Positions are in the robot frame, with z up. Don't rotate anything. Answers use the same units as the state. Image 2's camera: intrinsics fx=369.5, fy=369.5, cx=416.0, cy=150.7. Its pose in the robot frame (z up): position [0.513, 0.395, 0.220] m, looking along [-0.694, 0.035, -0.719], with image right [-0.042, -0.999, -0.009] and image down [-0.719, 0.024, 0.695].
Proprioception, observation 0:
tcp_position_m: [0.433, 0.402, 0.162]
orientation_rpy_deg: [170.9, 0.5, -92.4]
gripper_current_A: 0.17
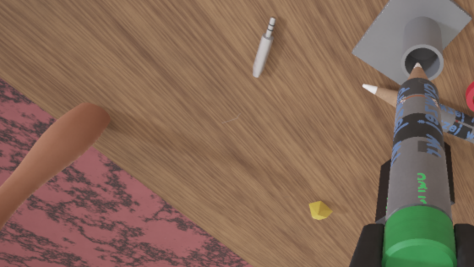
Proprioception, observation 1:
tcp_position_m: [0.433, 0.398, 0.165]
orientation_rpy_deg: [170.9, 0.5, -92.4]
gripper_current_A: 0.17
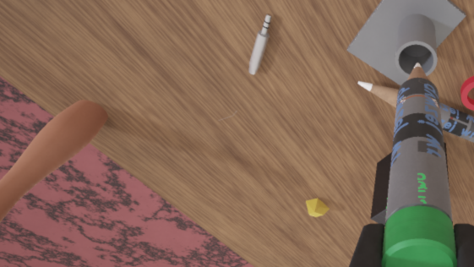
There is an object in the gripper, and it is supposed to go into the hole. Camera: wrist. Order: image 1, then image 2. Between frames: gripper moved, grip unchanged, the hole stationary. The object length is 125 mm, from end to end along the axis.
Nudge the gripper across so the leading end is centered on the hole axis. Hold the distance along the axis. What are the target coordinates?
[0.427, 0.399, 0.165]
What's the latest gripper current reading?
0.17 A
